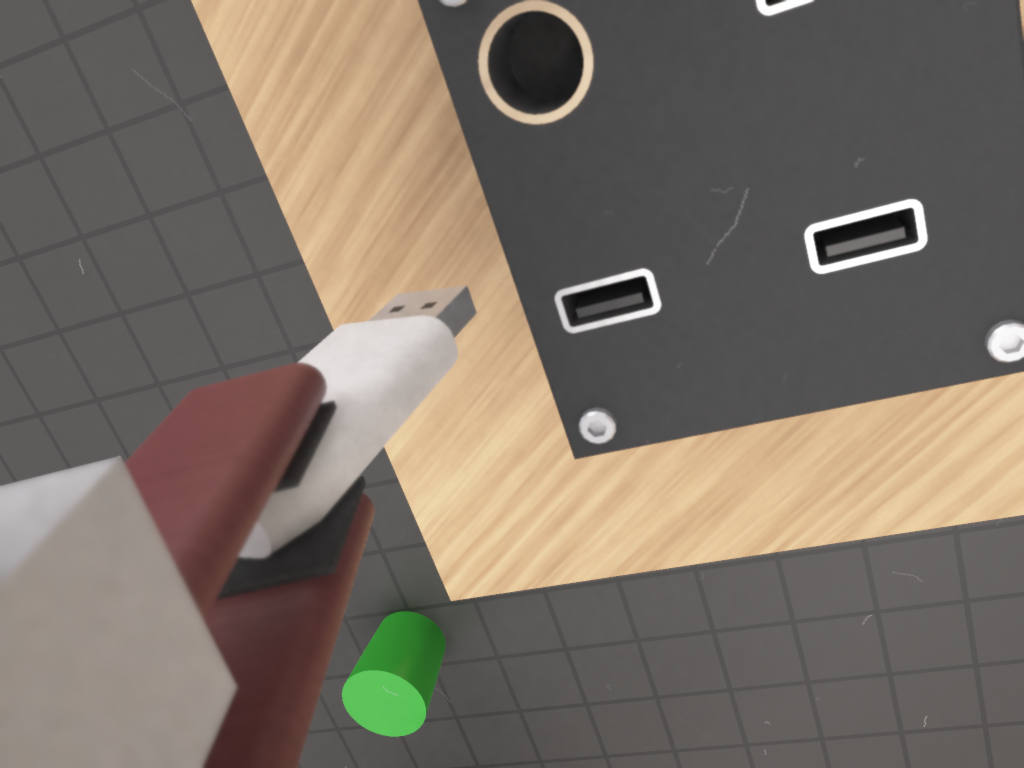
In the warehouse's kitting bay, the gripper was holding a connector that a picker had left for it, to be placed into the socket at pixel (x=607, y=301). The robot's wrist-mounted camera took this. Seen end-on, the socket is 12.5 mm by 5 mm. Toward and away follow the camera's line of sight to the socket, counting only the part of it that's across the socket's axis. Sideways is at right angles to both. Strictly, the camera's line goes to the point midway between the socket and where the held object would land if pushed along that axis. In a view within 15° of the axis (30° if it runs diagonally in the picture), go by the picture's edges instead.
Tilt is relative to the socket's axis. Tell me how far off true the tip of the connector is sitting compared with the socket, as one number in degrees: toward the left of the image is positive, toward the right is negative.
-6°

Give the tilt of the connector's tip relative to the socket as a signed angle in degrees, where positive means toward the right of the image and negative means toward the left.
+6°

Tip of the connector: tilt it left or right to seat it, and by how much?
Left by 6°

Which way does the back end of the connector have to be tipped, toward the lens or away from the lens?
Toward the lens

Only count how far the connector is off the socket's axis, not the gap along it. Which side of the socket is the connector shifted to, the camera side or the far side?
The far side, 11.5 mm.

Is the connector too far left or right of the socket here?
left

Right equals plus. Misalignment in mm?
-20.9 mm

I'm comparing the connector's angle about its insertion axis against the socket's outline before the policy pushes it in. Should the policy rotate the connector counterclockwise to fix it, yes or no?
Yes.

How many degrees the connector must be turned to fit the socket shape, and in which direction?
3° counterclockwise
